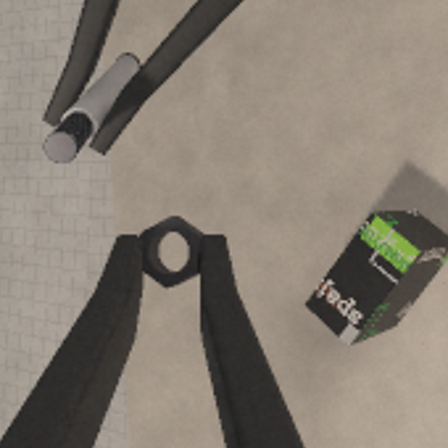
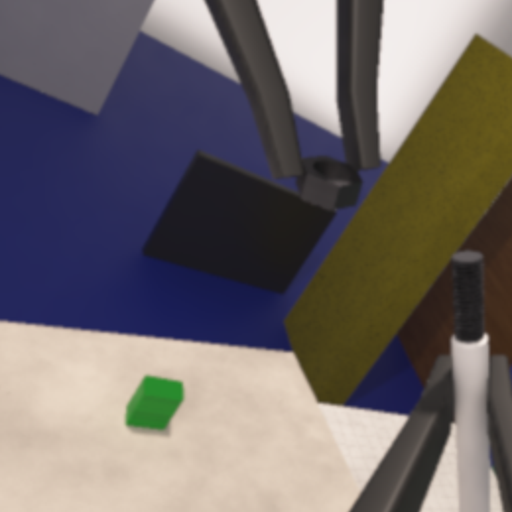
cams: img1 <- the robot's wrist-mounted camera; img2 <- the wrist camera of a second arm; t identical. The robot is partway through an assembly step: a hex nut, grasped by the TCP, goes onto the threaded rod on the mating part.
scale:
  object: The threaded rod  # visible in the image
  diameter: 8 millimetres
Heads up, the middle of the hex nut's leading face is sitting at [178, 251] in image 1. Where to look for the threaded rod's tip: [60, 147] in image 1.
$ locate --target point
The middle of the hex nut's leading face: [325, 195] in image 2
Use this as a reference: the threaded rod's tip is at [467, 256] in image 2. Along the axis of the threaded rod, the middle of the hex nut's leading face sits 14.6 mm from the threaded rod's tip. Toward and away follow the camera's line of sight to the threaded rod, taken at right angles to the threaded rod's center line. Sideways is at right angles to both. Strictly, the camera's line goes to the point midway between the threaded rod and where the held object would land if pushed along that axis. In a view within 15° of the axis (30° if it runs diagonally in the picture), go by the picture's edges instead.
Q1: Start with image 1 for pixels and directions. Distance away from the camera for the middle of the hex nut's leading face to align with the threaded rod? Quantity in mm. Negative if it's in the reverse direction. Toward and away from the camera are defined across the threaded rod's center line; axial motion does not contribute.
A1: -6.7
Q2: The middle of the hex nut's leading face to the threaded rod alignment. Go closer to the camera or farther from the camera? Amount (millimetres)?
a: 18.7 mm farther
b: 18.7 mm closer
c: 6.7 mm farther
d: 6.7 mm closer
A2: d
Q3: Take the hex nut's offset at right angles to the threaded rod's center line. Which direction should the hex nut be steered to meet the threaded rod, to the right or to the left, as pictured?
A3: It should be steered to the left.
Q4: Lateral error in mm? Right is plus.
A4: 32.8 mm
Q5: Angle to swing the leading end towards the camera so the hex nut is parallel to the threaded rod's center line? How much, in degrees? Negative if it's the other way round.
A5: 13.2
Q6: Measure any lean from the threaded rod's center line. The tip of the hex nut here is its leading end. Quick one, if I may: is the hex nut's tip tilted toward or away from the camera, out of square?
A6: Away
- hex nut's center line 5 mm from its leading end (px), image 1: [171, 252]
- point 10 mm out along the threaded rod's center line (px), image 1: [50, 159]
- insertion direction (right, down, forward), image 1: [0.01, -0.23, 0.97]
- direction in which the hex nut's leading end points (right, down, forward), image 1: [0.26, 0.12, 0.96]
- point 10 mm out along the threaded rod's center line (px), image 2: [466, 216]
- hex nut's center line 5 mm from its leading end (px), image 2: [330, 176]
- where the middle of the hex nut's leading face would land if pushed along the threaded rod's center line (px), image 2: [332, 253]
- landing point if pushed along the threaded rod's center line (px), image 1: [181, 227]
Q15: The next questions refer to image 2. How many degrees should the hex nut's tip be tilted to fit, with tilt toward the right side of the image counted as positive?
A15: 19.9°
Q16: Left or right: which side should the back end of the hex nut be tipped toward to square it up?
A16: Left
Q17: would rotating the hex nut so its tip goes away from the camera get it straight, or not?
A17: no
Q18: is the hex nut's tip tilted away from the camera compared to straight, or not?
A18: yes
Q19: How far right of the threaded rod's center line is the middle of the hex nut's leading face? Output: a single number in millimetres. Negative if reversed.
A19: -32.3
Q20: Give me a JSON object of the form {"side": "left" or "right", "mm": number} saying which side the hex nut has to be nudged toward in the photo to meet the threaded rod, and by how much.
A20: {"side": "right", "mm": 32.3}
